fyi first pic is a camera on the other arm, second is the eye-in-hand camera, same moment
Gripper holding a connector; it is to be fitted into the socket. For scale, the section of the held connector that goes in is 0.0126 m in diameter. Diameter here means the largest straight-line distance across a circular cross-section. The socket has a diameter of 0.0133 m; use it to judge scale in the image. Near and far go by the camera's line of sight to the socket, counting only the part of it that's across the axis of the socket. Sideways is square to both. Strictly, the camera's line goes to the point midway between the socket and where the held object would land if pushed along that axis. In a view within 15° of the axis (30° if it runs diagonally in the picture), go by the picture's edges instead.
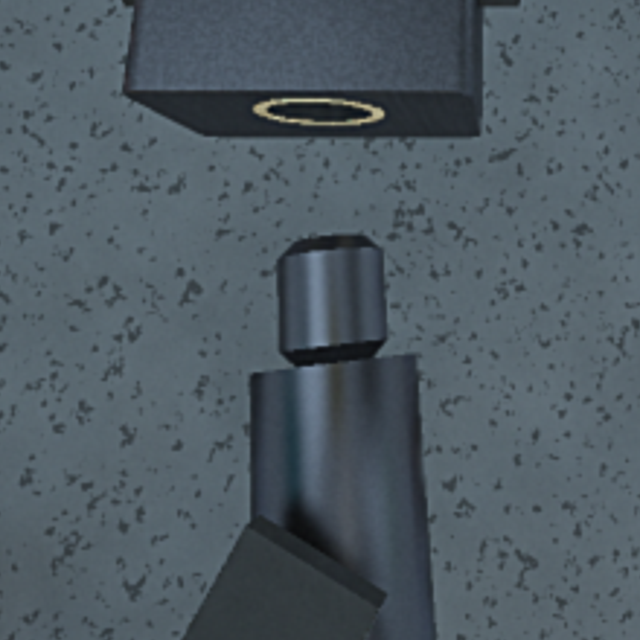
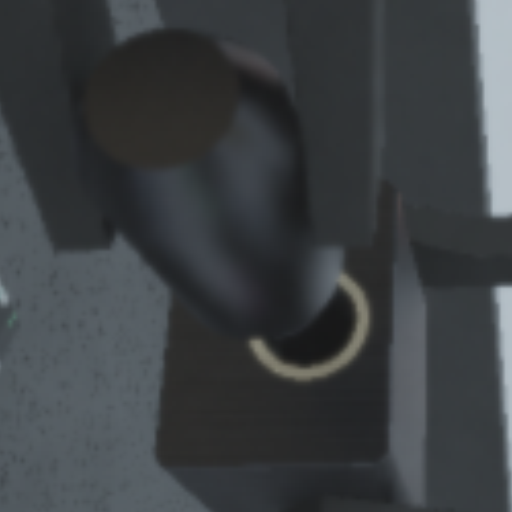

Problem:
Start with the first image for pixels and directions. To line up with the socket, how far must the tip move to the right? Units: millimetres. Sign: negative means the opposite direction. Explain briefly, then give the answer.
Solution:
Tip at x=329, y=239, socket at x=319, y=112
Gap along the axis ≈ 15.5 mm
Pushed straight in, it lands at x=338, y=113
Its miss has a component of 18.4 px to the right
Scale that way ≈ 8.07 px/mm
Offset = 18.4 / 8.07 = 2.3 mm
Answer: -2.3
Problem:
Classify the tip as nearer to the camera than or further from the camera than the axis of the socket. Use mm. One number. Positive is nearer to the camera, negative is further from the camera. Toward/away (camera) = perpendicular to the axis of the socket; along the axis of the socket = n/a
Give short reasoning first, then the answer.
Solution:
The first image: tip at x=329, y=239, socket at x=319, y=112
The second image: tip at x=278, y=291, socket at x=308, y=321
Let g be the gap along the axis, d the offset away from the first image's camera, and s the offset to the right in the first image
s ≈ 2.3 mm
In the first image it looks 15.3 mm out along the axis: 0.98 g + 0.19 d = 15.3
In the second image it looks -1.7 mm across the axis (right is positive): -0.78 d - 0.63 s = -1.7
Solving: g = 15.5 mm, d = 0.3 mm
Answer: -0.3
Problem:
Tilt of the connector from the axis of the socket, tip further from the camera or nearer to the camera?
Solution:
further
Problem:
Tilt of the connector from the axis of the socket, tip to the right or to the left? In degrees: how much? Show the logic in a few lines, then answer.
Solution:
Tip at x=329, y=239
30 mm back along its center line: x=340, y=518
If it were straight, that would be at x=311, y=518
The difference has a component of 29.3 px to the right
At about 9.25 px/mm, that's 29.3 / 9.25 = 3.2 mm
Its tail end leans asin(3.2 / 30) = 6° that way, so its tip points to the left
Answer: left, 6°
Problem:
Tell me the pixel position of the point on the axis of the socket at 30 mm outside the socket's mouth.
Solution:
x=301, y=368
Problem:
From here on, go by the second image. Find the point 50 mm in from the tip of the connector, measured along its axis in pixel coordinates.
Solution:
x=179, y=126
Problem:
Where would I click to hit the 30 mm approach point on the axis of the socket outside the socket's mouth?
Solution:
x=261, y=223
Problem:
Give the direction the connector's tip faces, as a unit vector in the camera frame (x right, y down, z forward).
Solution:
[0.01, 0.31, 0.95]
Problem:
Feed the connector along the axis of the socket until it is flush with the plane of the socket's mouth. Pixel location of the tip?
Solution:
x=301, y=336
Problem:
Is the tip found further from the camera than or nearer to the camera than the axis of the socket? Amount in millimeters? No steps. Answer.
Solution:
nearer, 1.6 mm
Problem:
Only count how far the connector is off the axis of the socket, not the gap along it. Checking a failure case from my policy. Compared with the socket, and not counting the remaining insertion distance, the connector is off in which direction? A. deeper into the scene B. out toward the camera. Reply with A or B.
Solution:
B
